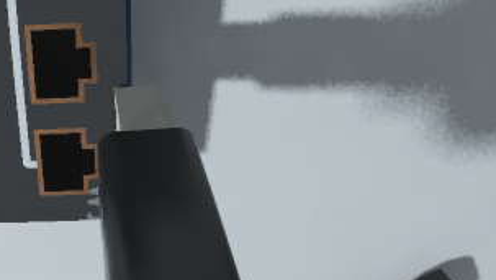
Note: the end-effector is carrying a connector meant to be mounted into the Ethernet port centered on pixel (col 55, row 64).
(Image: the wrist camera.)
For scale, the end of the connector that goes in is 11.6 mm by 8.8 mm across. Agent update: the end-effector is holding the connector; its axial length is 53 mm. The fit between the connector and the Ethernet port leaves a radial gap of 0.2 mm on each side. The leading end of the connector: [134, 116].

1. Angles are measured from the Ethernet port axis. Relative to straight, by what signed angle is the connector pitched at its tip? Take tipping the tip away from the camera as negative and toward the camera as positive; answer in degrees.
+3°
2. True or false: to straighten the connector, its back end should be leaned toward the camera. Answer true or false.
true
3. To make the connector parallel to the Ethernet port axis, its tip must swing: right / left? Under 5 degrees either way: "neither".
neither
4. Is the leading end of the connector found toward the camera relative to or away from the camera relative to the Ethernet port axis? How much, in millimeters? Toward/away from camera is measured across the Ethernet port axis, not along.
Away, 10.2 mm
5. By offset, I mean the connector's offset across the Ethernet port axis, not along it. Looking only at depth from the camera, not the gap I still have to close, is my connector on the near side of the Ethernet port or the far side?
It's on the far side.
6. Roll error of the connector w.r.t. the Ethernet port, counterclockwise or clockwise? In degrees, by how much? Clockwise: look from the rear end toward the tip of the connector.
0 degrees
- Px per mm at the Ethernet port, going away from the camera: 5.8
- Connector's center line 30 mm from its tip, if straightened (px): [155, 233]
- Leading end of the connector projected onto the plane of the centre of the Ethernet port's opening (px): [134, 115]
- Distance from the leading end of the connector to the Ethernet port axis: 15.9 mm
